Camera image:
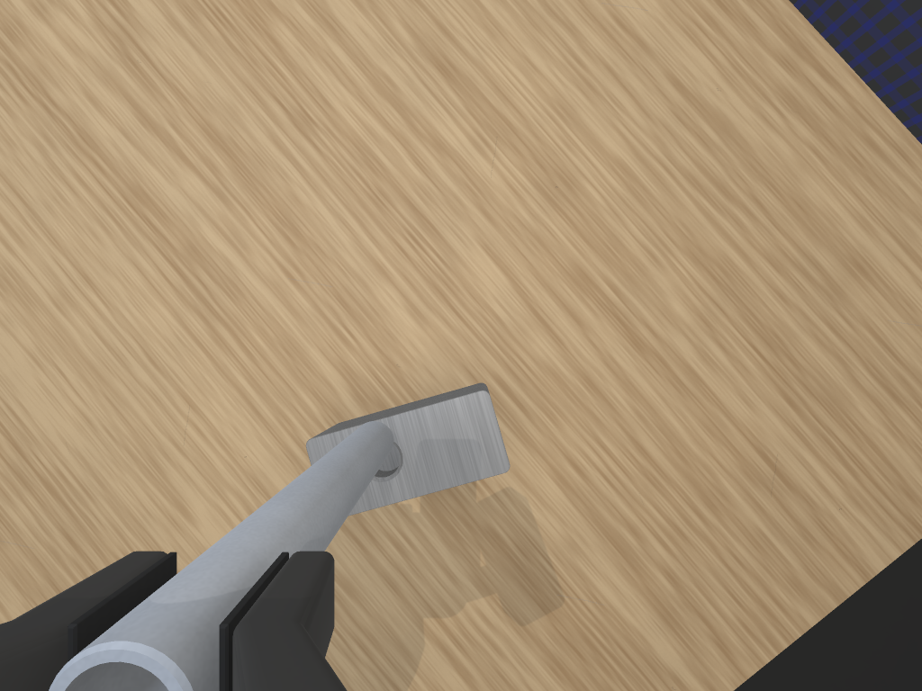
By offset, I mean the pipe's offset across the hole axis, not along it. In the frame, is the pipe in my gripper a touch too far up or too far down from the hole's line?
up
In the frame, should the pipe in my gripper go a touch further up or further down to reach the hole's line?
down
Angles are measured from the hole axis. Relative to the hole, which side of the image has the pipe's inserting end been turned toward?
Left
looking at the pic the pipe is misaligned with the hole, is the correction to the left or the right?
to the left
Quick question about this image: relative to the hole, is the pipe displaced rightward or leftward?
It's displaced rightward.
